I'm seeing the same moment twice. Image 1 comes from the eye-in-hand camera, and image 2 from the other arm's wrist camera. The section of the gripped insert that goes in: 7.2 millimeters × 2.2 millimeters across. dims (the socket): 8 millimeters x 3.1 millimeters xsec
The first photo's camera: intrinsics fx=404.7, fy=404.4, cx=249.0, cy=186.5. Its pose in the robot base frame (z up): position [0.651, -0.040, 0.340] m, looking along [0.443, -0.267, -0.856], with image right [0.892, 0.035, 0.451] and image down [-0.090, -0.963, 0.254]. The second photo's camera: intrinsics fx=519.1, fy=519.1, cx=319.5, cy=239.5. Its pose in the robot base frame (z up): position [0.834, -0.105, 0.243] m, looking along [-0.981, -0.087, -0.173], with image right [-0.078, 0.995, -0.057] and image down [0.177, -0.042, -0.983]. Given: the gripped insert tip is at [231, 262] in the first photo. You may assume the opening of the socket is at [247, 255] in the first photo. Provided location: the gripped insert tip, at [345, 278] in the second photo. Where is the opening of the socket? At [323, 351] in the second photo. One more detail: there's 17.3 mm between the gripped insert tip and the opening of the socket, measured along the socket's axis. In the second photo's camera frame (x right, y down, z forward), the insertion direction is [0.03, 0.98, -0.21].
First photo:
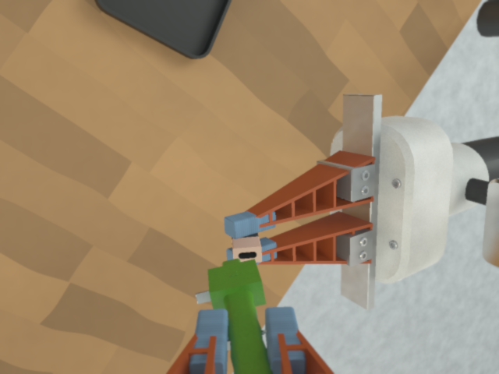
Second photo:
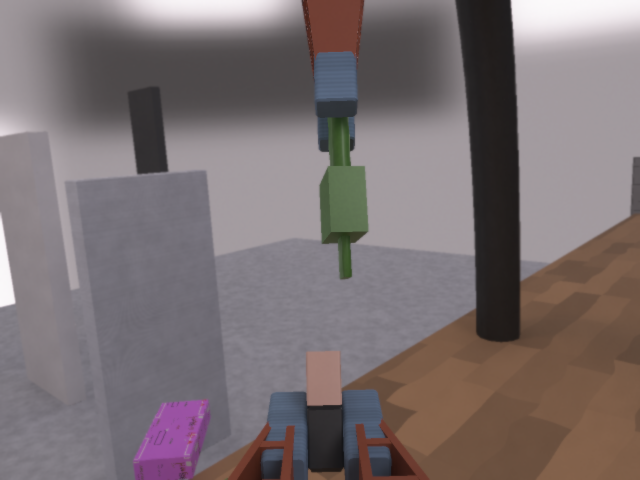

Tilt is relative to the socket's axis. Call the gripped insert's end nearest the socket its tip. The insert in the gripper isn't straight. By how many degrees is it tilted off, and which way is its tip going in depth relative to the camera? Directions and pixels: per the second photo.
3°, tip away from the camera
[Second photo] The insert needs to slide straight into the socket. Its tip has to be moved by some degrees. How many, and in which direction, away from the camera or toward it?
3 degrees, toward the camera.
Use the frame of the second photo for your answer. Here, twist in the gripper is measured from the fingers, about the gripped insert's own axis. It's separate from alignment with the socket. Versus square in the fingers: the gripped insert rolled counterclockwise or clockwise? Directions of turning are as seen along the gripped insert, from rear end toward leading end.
Counterclockwise
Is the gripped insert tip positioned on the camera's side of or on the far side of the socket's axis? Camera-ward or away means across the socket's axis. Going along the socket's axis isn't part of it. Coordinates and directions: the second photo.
Far side
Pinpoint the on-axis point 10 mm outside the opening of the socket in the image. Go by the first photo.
[249, 266]
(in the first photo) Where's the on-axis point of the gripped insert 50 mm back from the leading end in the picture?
[247, 348]
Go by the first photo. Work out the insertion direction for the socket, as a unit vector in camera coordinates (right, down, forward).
[-0.08, -0.27, 0.96]
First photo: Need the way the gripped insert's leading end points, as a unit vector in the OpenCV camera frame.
[-0.13, -0.28, 0.95]
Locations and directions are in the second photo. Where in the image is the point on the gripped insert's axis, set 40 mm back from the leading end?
[338, 122]
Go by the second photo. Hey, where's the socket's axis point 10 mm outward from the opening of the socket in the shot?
[321, 306]
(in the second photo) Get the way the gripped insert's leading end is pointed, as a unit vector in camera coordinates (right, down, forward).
[0.04, 0.99, -0.16]
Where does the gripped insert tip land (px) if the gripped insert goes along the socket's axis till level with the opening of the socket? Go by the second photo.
[348, 350]
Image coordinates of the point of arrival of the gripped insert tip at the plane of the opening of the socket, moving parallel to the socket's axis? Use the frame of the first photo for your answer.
[229, 243]
